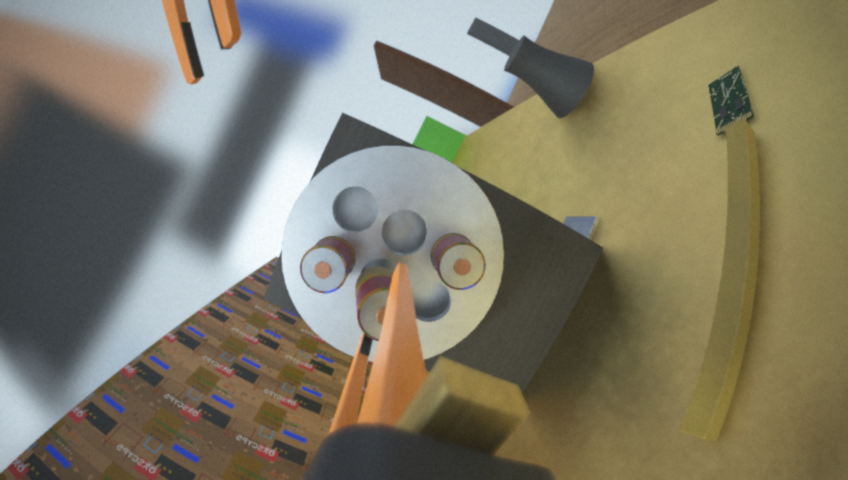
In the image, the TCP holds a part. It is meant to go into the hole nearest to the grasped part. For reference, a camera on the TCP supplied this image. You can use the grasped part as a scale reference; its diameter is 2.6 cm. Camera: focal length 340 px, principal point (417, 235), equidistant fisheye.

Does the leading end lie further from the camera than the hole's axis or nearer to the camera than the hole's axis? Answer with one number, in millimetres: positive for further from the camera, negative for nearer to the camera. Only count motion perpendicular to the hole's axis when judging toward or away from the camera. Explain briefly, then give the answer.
Leading end at (377, 288), hole at (381, 280)
Gap along the axis ≈ 9.5 mm
Pushed straight in, it lands at (378, 283)
Its miss has a component of 3.4 px further from the camera
Scale that way ≈ 1.57 px/mm
Offset = 3.4 / 1.57 = 2.2 mm
Answer: 2.2
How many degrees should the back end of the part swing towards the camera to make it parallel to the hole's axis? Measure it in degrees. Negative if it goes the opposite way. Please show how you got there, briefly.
Leading end at (377, 288)
30 mm back along its center line: (382, 302)
If it were straight, that would be at (374, 305)
The difference has a component of 3.8 px nearer to the camera
At about 1.87 px/mm, that's 3.8 / 1.87 = 2.0 mm
Its back end leans asin(2.0 / 30) = 4° that way, so its leading end points further from the camera
Answer: -4
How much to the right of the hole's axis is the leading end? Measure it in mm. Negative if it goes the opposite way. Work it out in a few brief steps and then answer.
Leading end at (377, 288), hole at (381, 280)
Gap along the axis ≈ 9.5 mm
Pushed straight in, it lands at (378, 283)
Its miss has a component of 2.9 px to the left
Scale that way ≈ 1.64 px/mm
Offset = 2.9 / 1.64 = 1.8 mm
Answer: -1.8
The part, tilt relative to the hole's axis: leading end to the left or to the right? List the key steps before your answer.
Leading end at (377, 288)
30 mm back along its center line: (382, 302)
If it were straight, that would be at (374, 305)
The difference has a component of 7.4 px to the right
At about 2.0 px/mm, that's 7.4 / 2.0 = 3.7 mm
Its back end leans asin(3.7 / 30) = 7° that way, so its leading end points to the left
Answer: Left
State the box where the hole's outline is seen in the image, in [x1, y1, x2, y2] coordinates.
[359, 258, 404, 301]
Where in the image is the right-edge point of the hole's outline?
(403, 284)
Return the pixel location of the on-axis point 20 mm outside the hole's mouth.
(380, 290)
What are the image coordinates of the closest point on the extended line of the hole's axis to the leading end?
(381, 285)
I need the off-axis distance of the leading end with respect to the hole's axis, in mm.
2.8 mm
